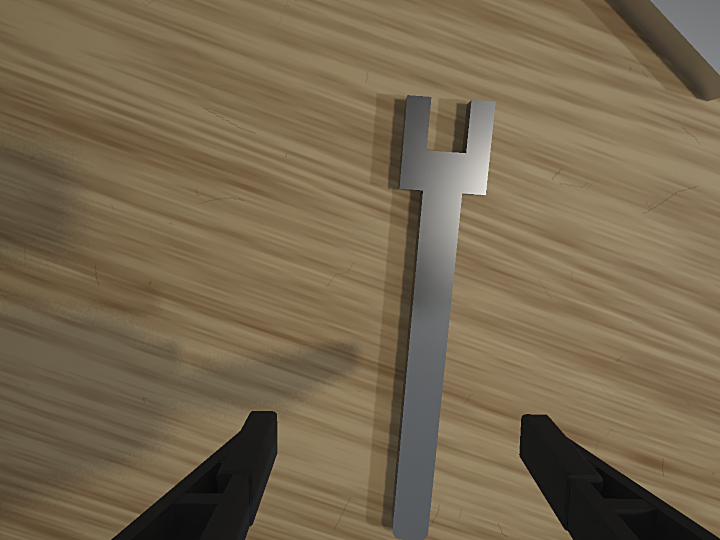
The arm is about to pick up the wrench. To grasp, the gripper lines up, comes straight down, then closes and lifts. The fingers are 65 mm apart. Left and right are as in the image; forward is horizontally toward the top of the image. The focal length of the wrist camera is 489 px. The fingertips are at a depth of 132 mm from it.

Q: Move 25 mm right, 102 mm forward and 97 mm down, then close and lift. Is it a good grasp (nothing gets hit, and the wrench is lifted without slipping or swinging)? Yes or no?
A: No

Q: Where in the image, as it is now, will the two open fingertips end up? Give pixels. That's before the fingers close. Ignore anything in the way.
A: [367, 110] and [516, 111]

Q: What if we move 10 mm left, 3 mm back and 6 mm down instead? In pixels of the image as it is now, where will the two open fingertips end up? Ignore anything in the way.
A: [246, 435] and [477, 438]

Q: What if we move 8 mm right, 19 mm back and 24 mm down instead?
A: [315, 455] and [517, 457]

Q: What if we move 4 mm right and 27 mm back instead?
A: [293, 526] and [529, 529]

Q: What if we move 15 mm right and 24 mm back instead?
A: [334, 515] and [570, 518]
